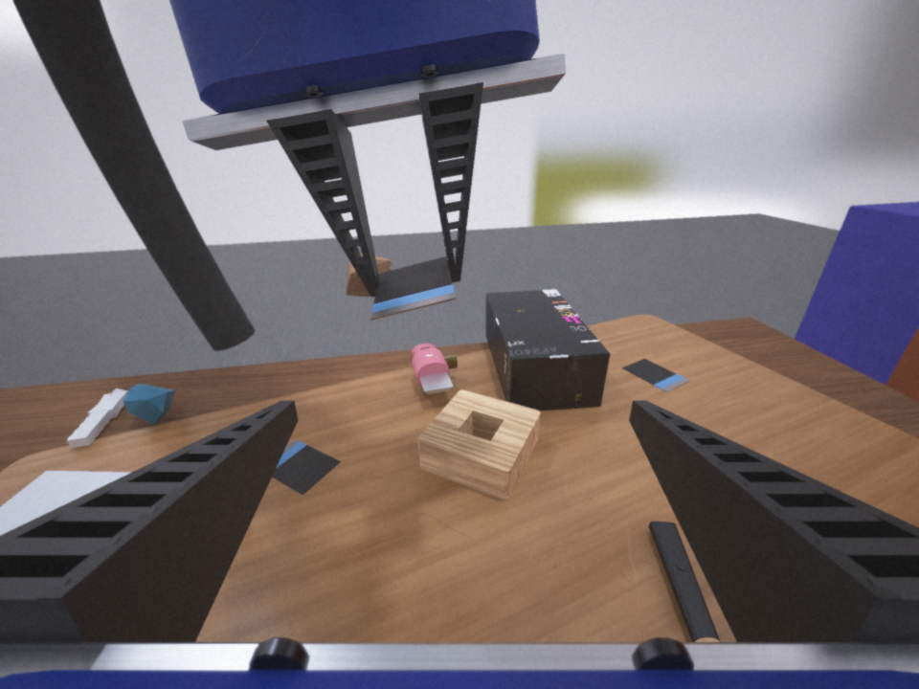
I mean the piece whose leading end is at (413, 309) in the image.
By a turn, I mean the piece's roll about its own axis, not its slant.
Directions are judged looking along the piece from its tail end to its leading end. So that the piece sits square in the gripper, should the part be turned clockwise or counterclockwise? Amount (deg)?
4 degrees counterclockwise
